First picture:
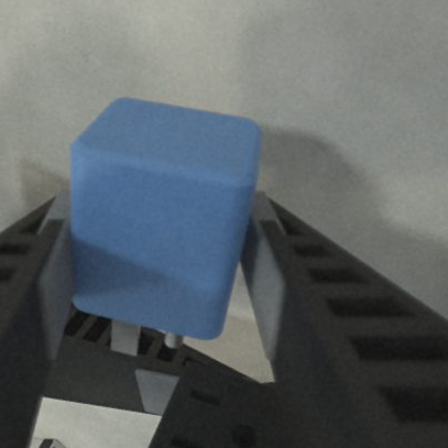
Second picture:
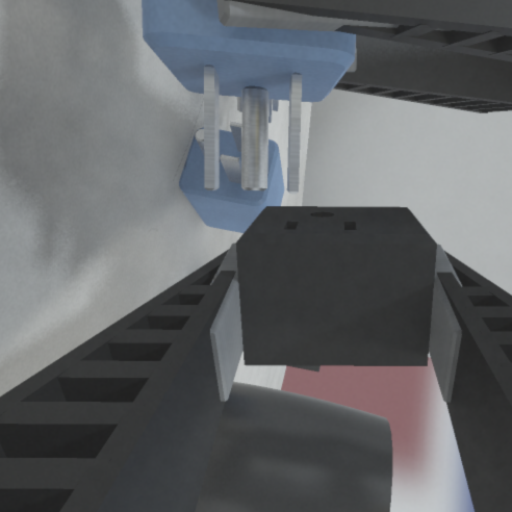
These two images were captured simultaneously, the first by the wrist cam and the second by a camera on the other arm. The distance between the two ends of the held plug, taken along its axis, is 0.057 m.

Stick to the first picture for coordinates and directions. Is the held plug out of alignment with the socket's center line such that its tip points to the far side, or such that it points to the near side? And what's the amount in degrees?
far side, 5 degrees

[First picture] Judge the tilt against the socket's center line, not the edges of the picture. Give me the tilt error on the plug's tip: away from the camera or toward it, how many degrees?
Away from the camera, 5°
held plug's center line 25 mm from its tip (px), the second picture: [255, 37]
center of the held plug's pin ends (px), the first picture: [151, 336]
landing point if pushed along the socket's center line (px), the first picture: [152, 364]
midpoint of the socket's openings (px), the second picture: [321, 220]
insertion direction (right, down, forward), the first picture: [0.02, 0.90, 0.43]
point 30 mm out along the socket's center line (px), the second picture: [320, 78]
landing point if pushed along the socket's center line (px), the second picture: [256, 246]
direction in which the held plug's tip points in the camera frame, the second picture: [-0.04, 0.99, 0.15]
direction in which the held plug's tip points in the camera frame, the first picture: [-0.10, 0.86, 0.50]
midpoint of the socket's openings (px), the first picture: [218, 427]

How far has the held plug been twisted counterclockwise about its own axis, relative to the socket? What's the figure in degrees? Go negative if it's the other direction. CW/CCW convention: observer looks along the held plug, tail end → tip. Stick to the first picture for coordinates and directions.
+10

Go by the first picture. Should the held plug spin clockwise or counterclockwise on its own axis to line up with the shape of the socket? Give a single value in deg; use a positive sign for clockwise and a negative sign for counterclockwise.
+10

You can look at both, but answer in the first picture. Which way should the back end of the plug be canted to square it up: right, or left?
It should be canted left.
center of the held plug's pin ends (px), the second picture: [253, 191]

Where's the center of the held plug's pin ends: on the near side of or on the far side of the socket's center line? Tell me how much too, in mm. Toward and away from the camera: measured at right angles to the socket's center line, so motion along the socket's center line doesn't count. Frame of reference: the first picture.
far side, 18 mm
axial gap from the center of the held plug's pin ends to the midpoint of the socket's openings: 10 mm

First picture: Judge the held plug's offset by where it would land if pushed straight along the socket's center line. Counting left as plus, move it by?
-16 mm

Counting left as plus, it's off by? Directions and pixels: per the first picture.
16 mm
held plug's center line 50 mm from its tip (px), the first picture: [170, 163]

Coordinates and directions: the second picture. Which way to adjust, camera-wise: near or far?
Far.

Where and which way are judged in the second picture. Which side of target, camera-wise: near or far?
Near.
